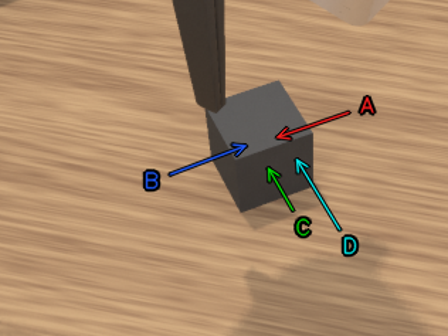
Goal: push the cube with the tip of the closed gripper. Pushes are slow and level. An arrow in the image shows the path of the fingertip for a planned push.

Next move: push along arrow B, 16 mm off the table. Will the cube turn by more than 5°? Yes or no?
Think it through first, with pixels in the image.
The push goes from (170, 174) to (245, 145).
In the image, it goes mostly right.
The center of mass is at (259, 146). Projected to the push's height, it's at (260, 151).
The push's line passes above the center of mass.
Pushing right, above the center of mass, turns it clockwise.
Answer: Yes
